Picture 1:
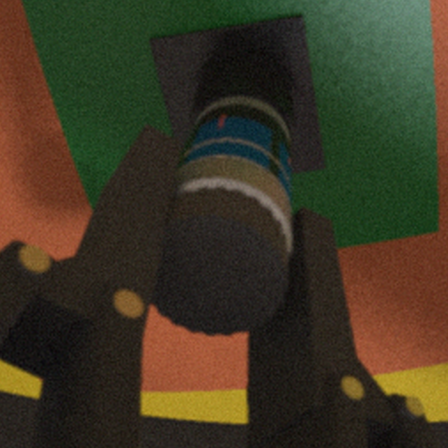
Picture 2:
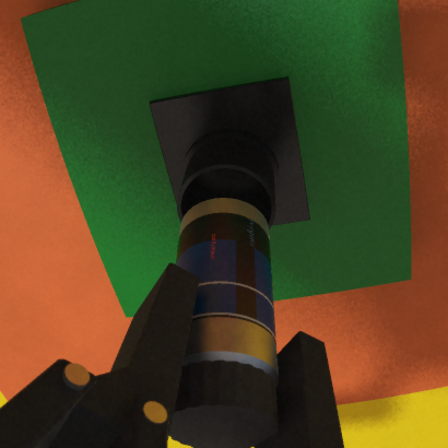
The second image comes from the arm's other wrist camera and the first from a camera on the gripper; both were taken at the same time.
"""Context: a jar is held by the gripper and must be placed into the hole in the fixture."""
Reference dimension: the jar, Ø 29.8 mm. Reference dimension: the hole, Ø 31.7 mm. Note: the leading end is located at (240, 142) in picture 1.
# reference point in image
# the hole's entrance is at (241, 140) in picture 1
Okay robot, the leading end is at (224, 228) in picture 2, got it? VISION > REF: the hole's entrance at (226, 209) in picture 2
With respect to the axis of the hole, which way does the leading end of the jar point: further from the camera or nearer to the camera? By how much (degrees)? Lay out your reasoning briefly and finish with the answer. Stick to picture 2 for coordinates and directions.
If it were straight, the jar would be seen about 33° from end-on
It's seen about 43° from end-on
Its tail end leans 43 - 33 = 10° further from the camera, so its leading end points nearer to the camera
Answer: nearer, 10°
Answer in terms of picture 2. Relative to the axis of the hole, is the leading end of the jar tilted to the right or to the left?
left
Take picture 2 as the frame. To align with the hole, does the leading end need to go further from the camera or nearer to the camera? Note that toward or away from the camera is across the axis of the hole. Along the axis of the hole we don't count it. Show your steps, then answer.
Picture 2: leading end at (224, 228), hole at (226, 209)
Picture 1: leading end at (240, 142), hole at (241, 140)
Let g be the gap along the axis, d the offset away from picture 2's camera, and s the offset to the right in picture 2
s ≈ 0.2 mm
In picture 2 it looks 6.4 mm out along the axis: 0.51 g + 0.86 d = 6.4
In picture 1 it looks 0.7 mm out along the axis: 0.52 g - 0.85 d - 0.05 s = 0.7
Solving: g = 6.9 mm, d = 3.4 mm
Answer: nearer
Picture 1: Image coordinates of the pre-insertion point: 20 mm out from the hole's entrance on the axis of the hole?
(238, 176)
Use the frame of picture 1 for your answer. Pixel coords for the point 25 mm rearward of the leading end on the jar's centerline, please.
(233, 176)
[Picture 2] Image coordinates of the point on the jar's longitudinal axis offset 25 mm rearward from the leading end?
(222, 284)
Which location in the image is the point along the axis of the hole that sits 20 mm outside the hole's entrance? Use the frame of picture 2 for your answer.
(222, 241)
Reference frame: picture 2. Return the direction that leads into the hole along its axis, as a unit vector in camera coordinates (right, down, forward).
[-0.02, -0.46, 0.89]
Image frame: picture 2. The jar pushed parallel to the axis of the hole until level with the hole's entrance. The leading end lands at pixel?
(225, 217)
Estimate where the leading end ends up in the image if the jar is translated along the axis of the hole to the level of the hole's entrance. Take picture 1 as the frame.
(241, 131)
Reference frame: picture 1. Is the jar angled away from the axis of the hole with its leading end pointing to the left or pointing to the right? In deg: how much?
right, 3°
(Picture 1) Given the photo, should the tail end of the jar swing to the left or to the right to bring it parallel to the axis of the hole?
right
